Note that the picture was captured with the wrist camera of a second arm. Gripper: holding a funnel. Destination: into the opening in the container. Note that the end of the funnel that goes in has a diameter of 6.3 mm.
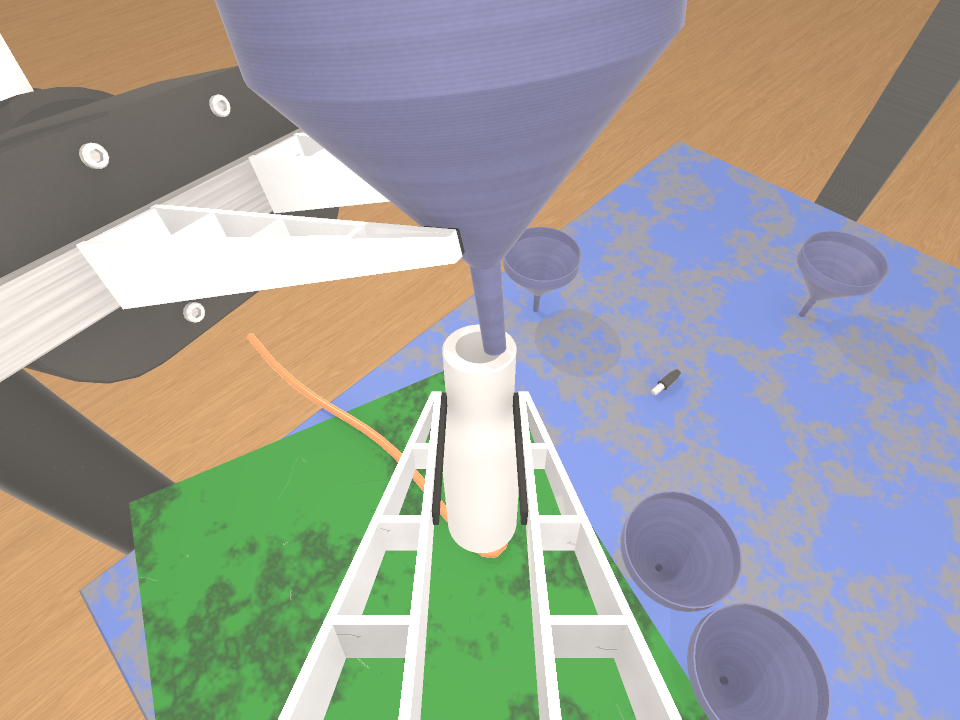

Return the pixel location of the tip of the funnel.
(494, 348)
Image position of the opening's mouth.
(479, 346)
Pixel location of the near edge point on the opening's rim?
(479, 363)
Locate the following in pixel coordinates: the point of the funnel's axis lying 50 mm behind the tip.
(467, 108)
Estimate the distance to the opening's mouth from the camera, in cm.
11.8 cm
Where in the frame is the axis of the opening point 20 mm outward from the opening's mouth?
(478, 272)
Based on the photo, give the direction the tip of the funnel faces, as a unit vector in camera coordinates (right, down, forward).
[0.11, 0.75, 0.65]
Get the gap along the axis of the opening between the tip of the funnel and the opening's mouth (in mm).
1.0 mm
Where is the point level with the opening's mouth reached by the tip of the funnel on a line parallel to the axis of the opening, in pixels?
(494, 351)
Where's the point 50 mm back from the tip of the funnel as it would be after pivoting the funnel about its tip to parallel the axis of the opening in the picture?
(497, 110)
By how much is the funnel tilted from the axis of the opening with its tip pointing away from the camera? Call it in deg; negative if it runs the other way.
-2
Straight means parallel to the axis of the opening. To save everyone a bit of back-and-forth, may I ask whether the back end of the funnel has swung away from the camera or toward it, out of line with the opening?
Away
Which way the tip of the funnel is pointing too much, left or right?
It points too much to the right.
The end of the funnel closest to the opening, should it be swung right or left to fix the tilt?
It should be swung left.
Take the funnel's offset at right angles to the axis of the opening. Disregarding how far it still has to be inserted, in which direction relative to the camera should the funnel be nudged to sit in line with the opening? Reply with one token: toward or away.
away
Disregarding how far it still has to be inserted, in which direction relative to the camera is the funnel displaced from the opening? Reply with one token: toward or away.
toward
